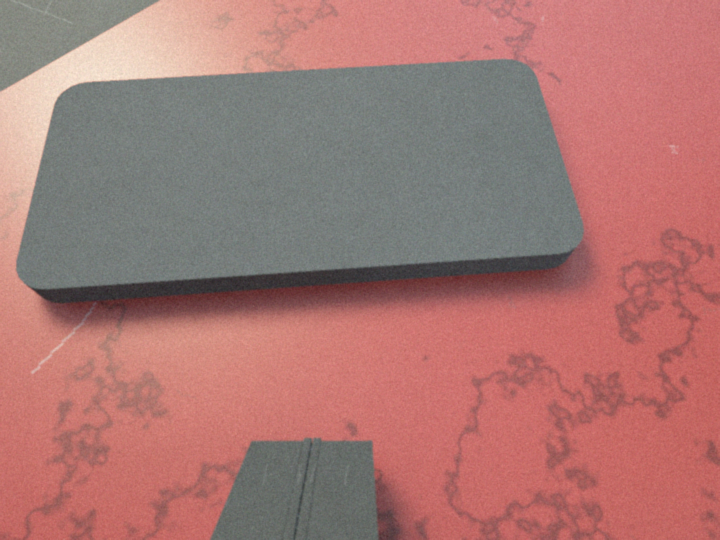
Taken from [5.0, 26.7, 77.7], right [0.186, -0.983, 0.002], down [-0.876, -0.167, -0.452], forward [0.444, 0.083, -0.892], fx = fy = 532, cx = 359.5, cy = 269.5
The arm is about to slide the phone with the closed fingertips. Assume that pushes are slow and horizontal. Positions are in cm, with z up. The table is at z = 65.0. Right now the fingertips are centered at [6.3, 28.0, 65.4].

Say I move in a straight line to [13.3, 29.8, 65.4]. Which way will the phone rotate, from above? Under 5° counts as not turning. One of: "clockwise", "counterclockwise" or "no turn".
no turn
